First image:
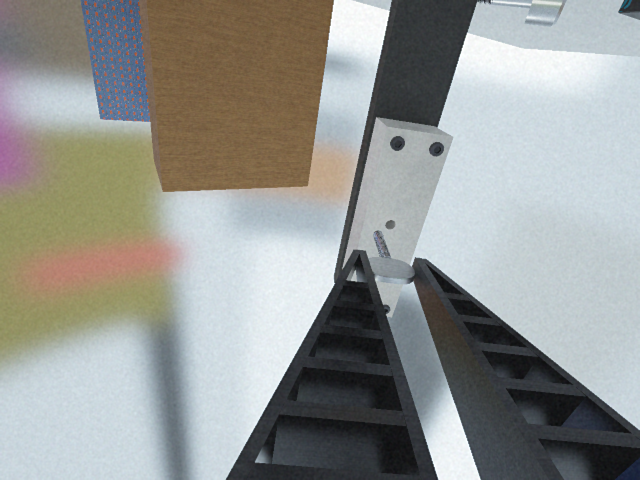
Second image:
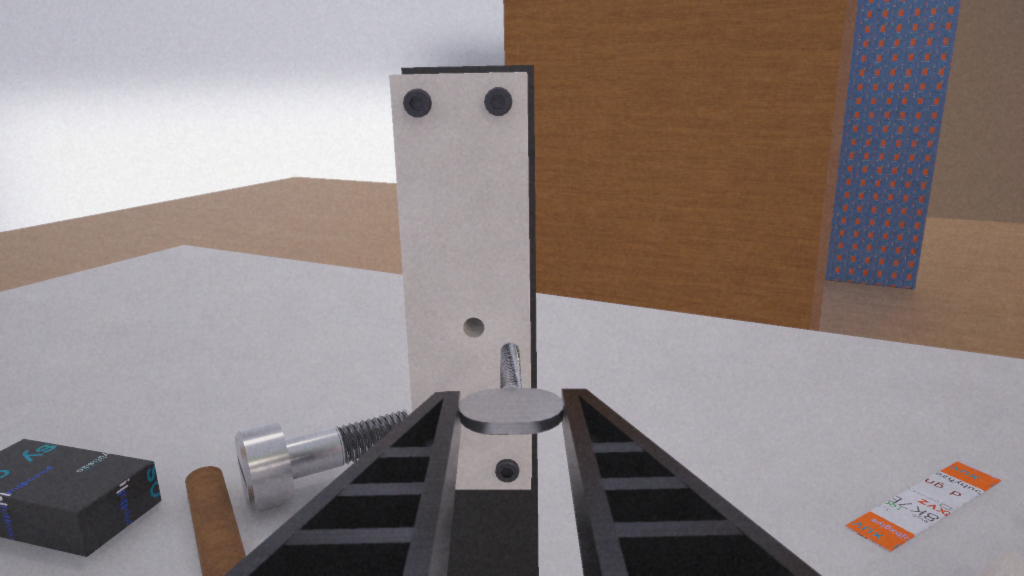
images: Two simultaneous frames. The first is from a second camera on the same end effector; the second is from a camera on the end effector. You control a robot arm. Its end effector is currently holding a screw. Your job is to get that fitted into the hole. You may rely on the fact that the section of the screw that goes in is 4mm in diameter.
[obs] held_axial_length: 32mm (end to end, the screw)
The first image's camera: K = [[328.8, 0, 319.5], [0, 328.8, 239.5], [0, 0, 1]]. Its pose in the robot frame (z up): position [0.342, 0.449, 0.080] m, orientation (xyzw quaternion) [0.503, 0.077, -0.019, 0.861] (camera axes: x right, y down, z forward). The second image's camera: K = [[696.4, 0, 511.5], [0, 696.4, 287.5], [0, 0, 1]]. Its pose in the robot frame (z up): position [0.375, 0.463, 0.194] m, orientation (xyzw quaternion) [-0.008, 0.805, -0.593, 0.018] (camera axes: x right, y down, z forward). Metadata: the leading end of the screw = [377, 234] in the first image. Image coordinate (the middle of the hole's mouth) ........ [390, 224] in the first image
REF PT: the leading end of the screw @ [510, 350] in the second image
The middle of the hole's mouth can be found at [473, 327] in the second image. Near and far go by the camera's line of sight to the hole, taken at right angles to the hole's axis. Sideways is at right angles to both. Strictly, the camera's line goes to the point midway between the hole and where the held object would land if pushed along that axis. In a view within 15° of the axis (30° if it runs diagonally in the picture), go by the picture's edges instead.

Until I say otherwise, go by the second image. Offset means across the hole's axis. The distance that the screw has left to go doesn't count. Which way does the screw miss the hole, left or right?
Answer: right

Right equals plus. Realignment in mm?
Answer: -8 mm

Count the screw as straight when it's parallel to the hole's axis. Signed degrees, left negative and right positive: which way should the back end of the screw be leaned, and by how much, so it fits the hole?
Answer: -3°

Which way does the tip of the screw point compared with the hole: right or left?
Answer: Left
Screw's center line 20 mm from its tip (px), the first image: [386, 260]
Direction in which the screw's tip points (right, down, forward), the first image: [0.00, -0.48, 0.88]
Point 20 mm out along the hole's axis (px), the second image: [464, 364]
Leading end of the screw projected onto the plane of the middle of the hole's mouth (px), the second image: [512, 330]
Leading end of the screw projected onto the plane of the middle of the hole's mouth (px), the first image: [372, 221]
